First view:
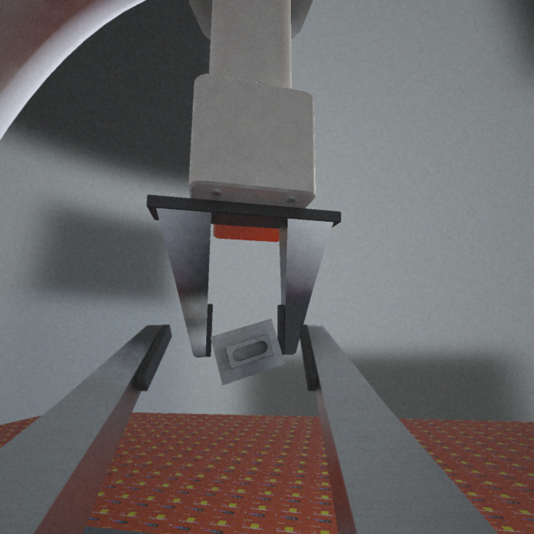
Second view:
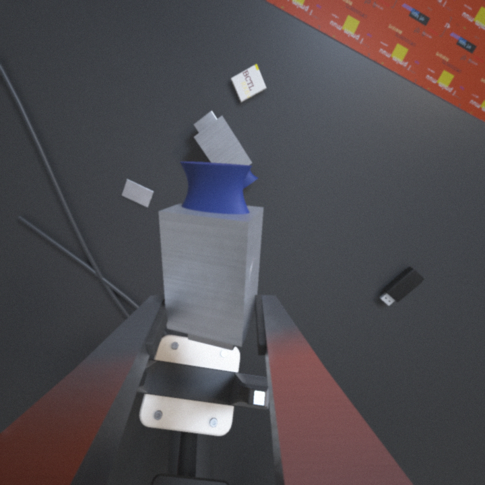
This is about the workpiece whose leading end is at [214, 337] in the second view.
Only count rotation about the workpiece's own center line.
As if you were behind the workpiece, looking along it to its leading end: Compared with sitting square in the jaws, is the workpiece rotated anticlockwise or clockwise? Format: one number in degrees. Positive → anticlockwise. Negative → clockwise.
-16
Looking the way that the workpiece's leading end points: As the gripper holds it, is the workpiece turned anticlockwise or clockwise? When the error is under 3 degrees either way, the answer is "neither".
clockwise
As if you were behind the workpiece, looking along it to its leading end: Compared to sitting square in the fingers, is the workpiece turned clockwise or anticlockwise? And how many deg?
clockwise, 16 degrees
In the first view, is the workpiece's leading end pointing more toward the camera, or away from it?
toward
